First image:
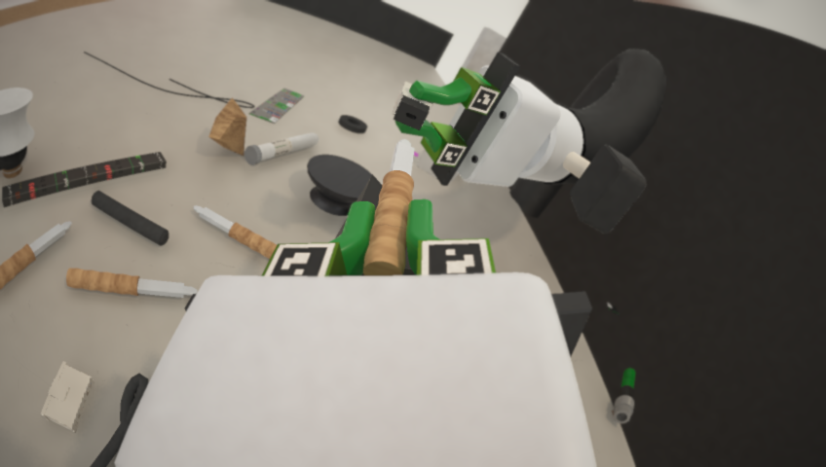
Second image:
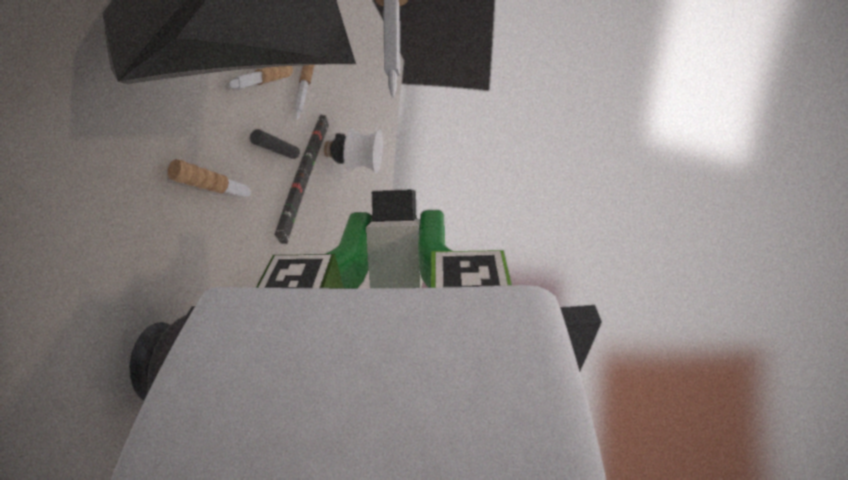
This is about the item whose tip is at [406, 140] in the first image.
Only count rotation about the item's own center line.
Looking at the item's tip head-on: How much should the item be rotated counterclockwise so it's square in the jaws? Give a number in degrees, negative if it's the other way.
-28

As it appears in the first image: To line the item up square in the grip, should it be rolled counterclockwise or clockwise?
counterclockwise

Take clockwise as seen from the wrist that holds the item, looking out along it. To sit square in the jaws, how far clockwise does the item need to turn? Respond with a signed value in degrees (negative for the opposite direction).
-28
